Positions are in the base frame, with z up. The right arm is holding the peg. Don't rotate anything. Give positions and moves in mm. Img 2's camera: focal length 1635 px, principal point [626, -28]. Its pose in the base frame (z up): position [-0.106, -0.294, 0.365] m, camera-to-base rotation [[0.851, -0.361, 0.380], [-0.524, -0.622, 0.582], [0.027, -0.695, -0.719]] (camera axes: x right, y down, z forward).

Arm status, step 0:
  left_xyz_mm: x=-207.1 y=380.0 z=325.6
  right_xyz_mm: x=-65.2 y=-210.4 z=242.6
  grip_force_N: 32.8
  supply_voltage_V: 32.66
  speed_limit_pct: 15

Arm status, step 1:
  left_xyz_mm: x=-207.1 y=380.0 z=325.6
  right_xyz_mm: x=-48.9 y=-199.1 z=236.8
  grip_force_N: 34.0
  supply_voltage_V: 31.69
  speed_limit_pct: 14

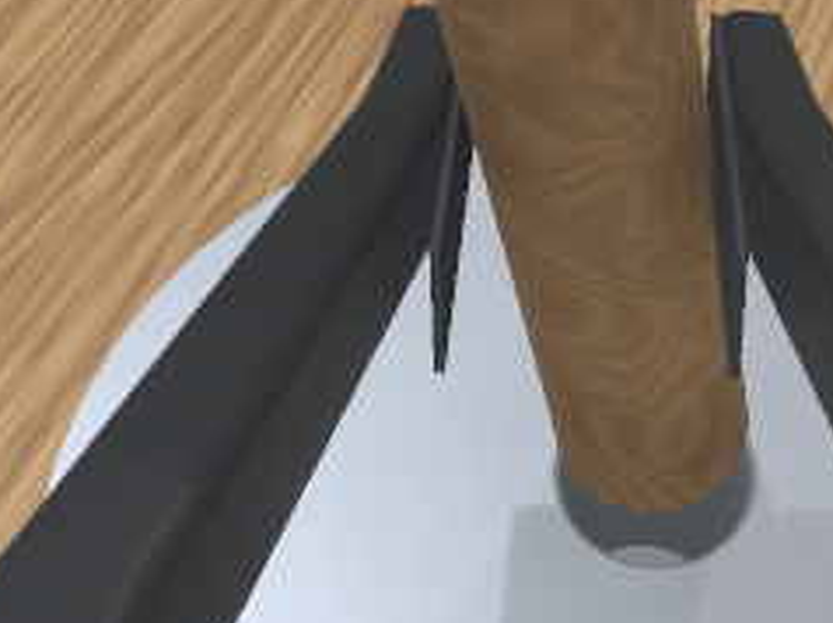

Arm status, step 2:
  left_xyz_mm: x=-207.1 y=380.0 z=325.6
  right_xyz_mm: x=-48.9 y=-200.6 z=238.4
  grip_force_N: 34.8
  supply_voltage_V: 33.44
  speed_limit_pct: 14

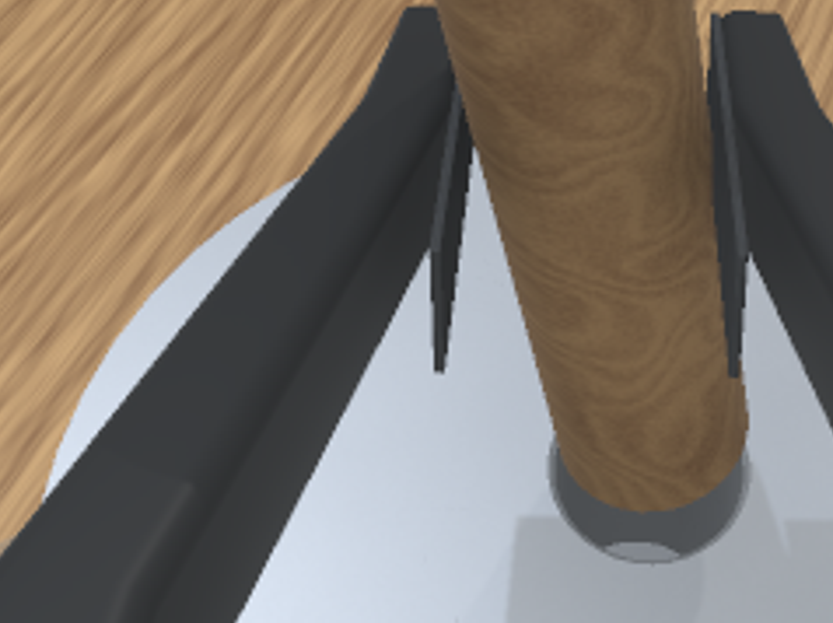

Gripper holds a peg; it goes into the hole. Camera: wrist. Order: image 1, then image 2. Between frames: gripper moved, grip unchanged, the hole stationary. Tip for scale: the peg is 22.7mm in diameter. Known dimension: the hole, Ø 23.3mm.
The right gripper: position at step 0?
x=-65.2 y=-210.4 z=242.6
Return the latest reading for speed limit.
14%
